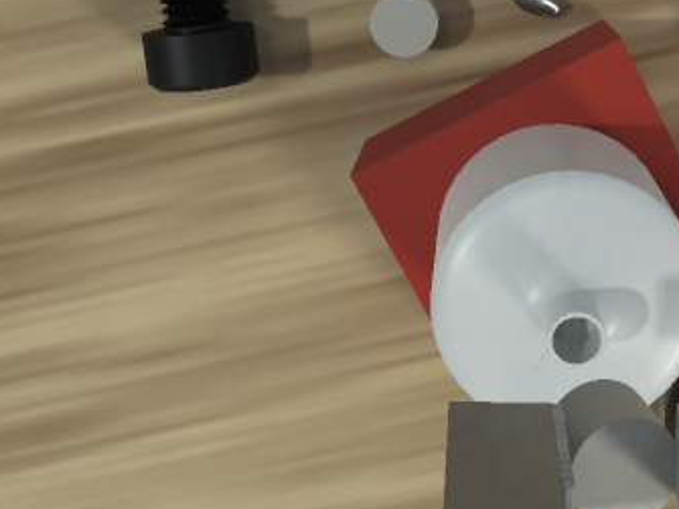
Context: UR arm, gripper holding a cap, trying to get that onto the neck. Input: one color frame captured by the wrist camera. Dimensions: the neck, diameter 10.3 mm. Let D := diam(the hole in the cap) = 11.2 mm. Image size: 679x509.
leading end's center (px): (597, 429)
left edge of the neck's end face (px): (547, 347)
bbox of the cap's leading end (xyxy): [545, 378, 648, 480]
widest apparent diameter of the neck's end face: 61 px
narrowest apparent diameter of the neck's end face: 57 px
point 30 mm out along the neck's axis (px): (595, 424)
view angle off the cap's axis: 32 deg
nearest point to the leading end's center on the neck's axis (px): (595, 423)
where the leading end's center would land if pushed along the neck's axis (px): (578, 346)
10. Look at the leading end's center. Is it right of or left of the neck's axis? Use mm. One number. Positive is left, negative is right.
-0.1
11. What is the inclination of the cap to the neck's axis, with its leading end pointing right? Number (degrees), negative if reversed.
-11
